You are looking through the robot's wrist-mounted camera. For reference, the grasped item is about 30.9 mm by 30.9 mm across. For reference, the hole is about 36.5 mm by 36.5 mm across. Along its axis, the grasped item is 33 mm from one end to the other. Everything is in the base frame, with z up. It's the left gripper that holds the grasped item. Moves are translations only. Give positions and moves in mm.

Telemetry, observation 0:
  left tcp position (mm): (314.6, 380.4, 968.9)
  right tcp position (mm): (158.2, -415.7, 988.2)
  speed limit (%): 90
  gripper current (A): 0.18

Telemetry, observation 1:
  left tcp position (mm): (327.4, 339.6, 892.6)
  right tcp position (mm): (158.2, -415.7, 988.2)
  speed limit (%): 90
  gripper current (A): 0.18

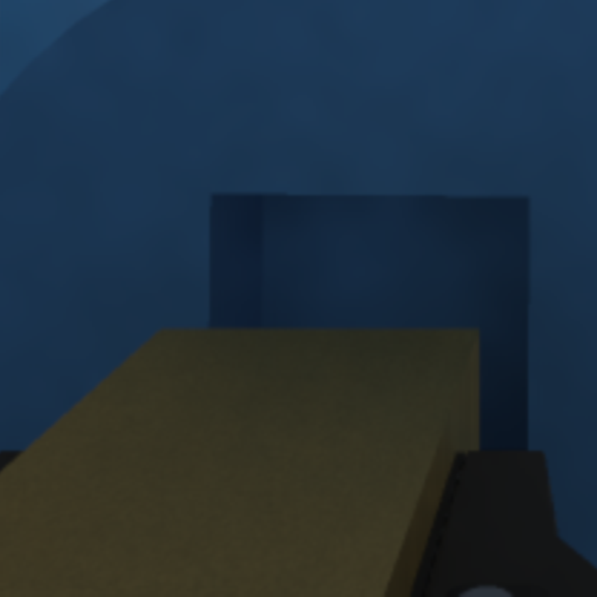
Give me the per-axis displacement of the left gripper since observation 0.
(12.8, -40.8, -76.3)
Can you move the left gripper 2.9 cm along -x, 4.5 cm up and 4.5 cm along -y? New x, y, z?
(298.4, 294.6, 937.6)
